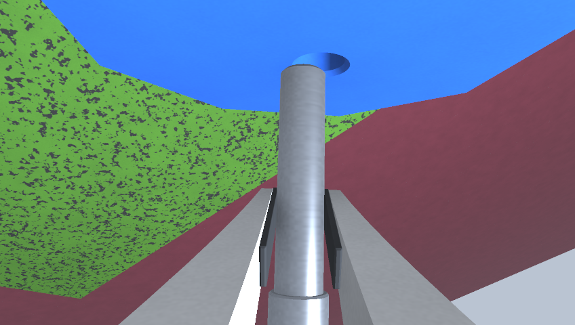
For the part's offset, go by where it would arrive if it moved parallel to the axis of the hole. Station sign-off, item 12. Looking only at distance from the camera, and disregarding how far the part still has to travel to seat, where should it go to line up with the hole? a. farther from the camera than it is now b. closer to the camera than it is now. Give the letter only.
b

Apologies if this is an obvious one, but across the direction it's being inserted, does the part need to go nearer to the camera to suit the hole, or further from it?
nearer

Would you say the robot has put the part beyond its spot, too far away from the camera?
Yes

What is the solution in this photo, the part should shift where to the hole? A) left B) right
B

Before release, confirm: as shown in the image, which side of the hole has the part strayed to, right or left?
Left

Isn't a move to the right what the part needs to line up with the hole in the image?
Yes
